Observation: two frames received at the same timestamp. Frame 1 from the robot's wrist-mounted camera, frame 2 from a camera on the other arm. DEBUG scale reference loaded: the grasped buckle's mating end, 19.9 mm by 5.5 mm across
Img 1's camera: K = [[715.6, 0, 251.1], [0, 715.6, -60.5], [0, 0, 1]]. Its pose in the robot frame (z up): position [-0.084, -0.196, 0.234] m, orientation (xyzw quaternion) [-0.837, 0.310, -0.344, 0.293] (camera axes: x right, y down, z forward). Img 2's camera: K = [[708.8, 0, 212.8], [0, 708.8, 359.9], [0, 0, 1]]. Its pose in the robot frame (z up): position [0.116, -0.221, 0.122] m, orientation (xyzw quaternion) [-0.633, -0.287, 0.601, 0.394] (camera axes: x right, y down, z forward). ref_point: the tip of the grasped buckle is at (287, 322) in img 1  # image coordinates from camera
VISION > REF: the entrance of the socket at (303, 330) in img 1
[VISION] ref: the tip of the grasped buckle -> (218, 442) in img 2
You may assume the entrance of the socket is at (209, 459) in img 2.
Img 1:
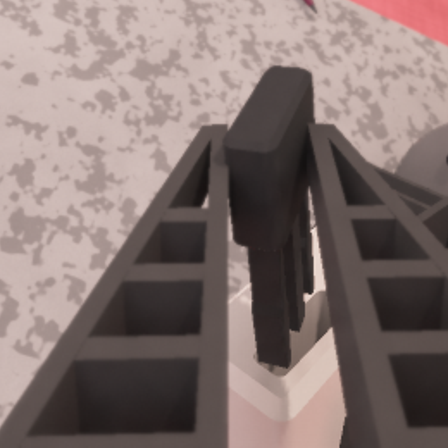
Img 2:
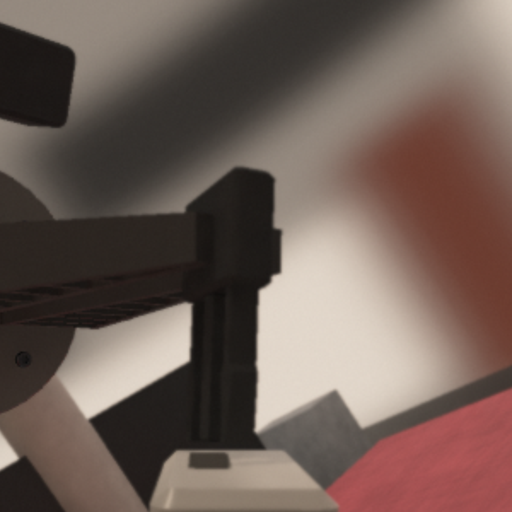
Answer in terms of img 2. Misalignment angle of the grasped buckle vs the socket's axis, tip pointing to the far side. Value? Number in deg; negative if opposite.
-5

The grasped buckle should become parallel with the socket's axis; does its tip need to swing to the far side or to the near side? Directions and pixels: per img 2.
Far side

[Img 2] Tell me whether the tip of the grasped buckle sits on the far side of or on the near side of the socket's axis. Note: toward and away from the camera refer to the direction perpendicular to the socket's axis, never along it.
Far side

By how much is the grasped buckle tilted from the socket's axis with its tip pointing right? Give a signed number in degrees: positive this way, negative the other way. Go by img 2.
-2

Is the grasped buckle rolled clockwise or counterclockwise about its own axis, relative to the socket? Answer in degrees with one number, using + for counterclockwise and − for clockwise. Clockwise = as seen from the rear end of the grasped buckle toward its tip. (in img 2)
21

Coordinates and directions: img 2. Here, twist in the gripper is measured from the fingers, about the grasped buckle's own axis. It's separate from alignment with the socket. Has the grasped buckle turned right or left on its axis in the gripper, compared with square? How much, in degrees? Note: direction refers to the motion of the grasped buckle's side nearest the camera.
Left, 20°

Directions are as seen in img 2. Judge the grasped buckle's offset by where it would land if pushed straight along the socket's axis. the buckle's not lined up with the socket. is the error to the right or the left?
to the right

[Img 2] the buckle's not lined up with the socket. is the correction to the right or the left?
to the left

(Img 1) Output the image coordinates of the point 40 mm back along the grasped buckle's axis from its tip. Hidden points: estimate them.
(272, 127)

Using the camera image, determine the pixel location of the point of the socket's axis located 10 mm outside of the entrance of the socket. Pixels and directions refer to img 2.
(209, 400)

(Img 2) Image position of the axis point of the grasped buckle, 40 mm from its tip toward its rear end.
(226, 215)

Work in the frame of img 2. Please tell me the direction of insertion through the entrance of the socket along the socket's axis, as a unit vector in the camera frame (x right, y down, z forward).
[-0.01, 1.00, -0.01]

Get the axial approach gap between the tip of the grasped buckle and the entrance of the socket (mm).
2.7 mm

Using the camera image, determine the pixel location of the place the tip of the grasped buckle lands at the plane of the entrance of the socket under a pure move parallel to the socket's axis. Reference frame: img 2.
(218, 457)

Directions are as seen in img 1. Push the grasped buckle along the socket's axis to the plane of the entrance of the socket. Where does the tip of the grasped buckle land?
(287, 334)
